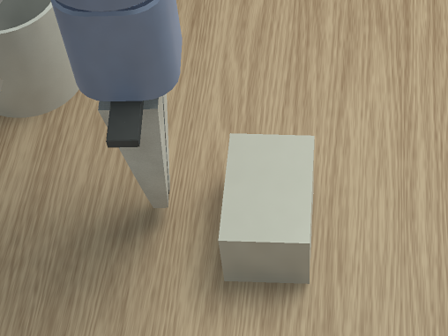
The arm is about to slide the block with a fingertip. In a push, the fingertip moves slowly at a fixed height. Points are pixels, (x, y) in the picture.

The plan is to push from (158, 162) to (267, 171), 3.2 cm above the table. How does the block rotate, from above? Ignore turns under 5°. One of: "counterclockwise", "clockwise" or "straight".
clockwise
